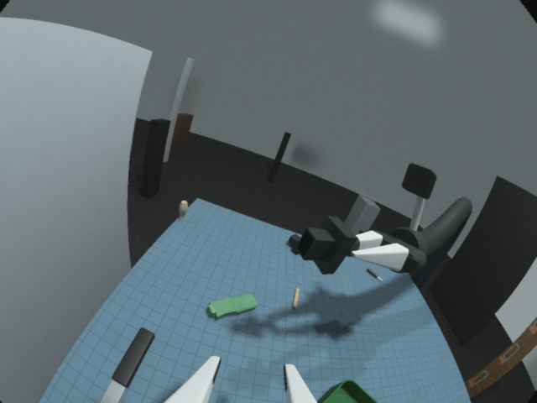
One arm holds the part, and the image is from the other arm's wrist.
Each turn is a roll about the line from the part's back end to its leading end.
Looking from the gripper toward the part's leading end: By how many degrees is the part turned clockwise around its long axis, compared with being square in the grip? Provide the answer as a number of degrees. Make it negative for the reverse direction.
-14
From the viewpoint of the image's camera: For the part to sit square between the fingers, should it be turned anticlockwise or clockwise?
Anticlockwise
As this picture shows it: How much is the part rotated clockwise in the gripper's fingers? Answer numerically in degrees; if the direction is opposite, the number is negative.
14
